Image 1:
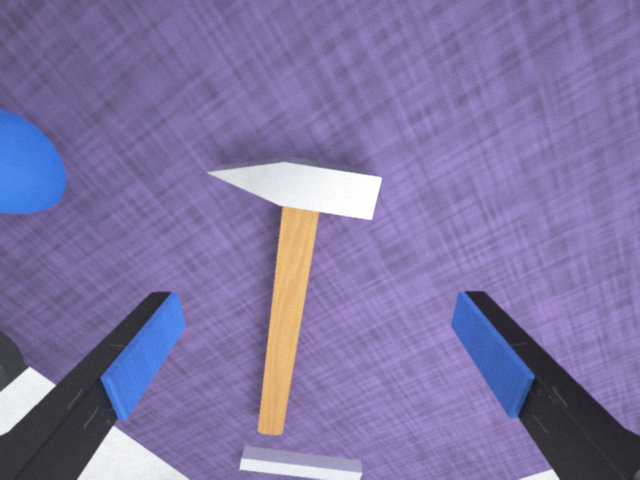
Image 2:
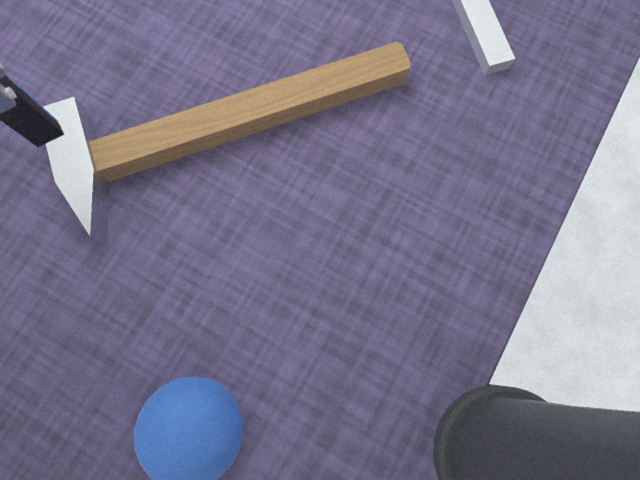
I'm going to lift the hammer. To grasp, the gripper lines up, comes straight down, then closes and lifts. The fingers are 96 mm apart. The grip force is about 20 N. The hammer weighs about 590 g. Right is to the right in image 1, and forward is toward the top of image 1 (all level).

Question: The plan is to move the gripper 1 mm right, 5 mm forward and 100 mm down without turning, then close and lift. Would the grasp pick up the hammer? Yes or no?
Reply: No

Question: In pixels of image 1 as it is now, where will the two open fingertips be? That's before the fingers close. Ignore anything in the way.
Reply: (248, 209) and (390, 209)
